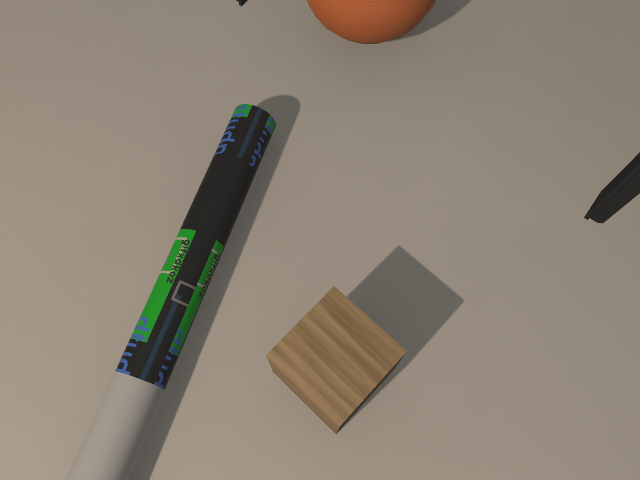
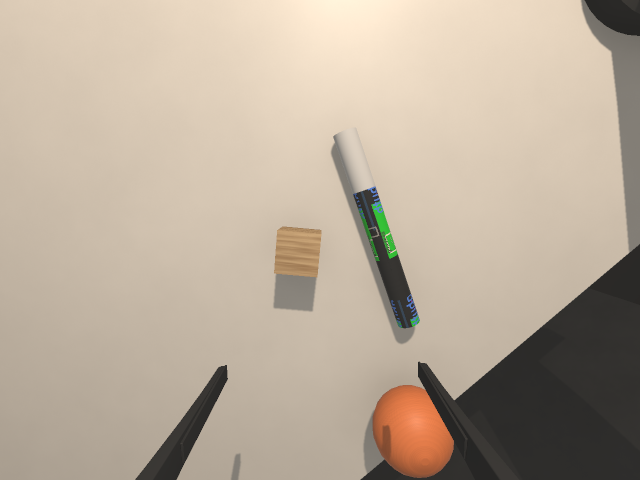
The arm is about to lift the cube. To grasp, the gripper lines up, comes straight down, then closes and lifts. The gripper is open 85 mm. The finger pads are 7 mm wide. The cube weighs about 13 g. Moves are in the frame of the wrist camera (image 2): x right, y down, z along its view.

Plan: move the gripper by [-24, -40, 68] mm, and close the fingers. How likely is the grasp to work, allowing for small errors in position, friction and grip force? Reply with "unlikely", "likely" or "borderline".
borderline

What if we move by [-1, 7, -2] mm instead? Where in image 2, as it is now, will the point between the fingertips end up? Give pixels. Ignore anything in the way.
[320, 386]

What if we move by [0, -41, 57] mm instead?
[321, 266]
